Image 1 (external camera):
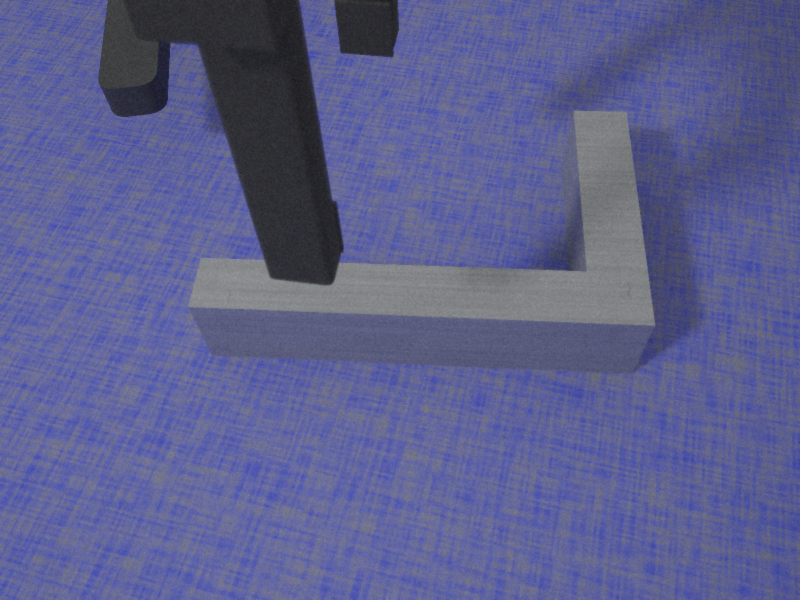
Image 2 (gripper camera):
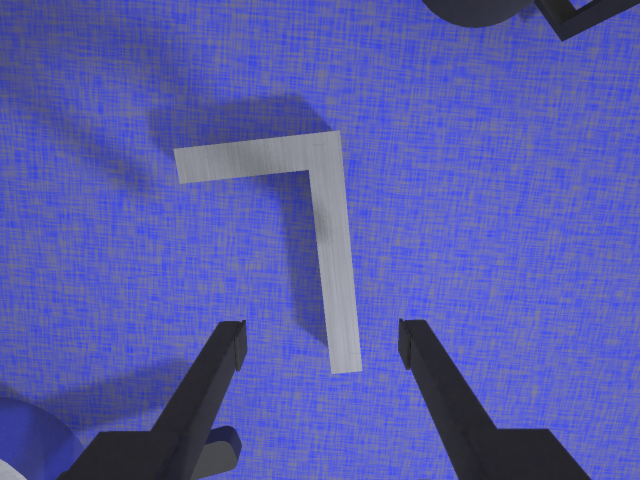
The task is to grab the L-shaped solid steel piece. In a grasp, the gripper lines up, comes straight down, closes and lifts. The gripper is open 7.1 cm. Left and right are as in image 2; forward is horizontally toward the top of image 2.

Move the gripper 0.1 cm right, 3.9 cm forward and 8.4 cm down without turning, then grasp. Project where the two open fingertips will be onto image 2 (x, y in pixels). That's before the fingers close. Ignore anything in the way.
(269, 224) and (376, 223)

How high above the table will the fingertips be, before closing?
0.5 cm

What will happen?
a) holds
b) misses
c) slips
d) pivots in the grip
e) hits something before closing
a

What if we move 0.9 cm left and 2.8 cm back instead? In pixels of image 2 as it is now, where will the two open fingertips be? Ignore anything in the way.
(230, 390) and (377, 389)

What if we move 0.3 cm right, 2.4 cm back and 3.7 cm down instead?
(265, 346) and (388, 345)
